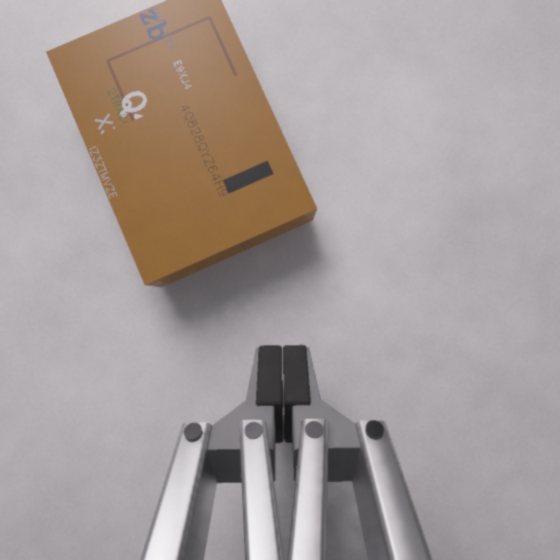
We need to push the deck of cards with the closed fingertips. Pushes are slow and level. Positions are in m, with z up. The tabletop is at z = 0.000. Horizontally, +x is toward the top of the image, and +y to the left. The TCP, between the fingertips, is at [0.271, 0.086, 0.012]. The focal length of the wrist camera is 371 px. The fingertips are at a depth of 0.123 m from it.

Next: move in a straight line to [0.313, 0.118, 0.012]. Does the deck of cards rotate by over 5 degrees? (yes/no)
yes
